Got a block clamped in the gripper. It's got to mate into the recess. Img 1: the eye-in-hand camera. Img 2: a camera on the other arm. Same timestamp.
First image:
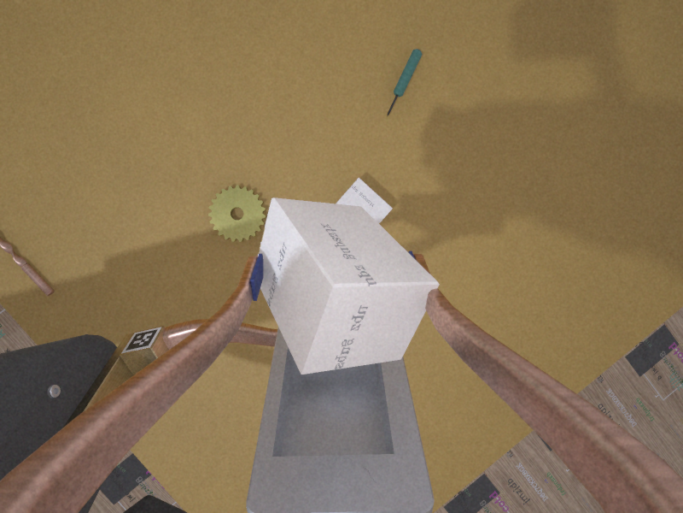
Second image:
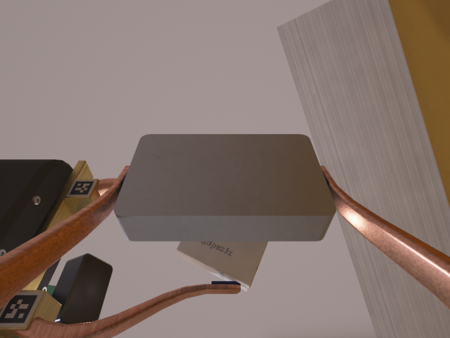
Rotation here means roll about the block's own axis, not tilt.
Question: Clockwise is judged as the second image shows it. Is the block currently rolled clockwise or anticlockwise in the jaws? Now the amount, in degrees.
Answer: Clockwise, 26 deg
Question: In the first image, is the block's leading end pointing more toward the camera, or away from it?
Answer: Away
